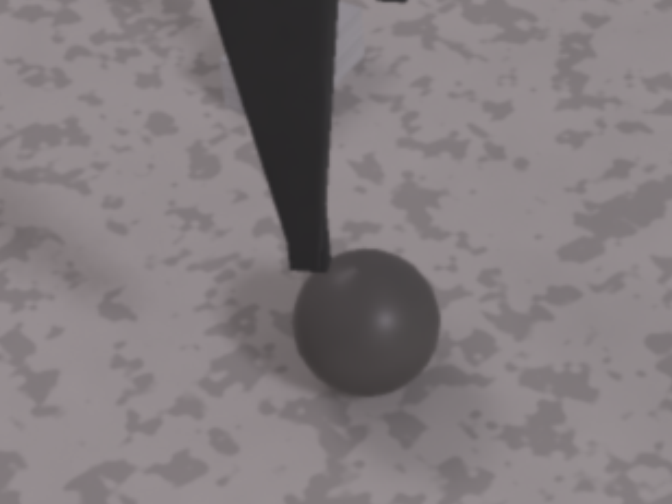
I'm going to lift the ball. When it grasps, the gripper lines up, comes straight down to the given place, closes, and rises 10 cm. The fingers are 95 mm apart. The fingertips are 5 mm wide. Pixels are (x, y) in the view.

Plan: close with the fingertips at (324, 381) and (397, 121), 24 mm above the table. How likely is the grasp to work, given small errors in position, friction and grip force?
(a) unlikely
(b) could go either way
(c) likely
b
